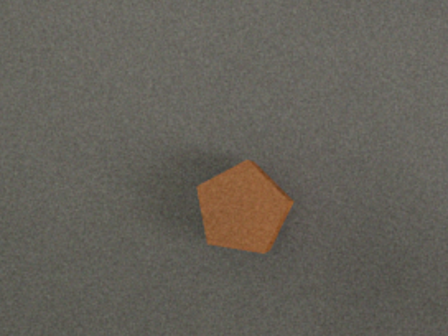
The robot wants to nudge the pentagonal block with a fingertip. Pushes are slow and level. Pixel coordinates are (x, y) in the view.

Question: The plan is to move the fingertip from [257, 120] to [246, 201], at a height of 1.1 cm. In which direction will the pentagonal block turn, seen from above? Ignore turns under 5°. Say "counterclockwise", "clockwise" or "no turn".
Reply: no turn
